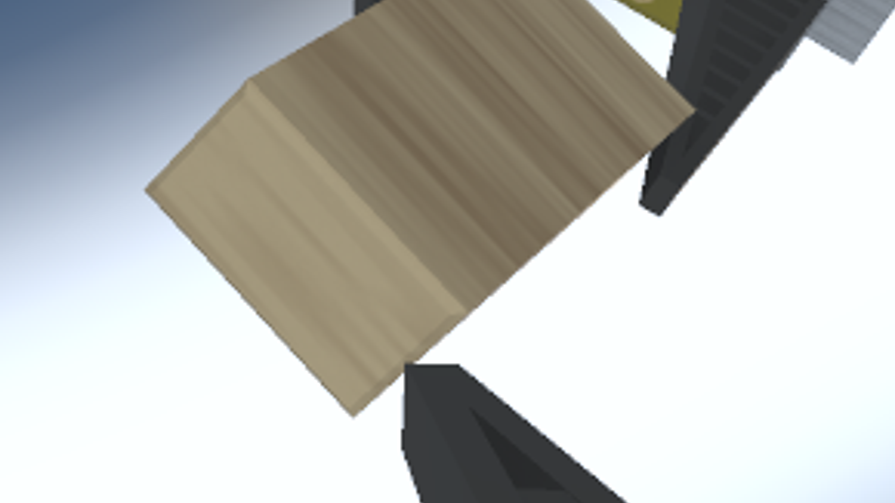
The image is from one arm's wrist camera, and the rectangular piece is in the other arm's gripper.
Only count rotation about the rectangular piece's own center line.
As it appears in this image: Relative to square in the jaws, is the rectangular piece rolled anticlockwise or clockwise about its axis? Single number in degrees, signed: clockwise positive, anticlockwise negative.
+10.9
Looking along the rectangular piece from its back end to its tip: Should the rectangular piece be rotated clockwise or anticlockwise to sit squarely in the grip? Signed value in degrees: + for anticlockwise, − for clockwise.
-10.9
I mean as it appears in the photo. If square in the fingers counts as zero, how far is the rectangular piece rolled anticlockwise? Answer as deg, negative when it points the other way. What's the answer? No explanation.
-10.9
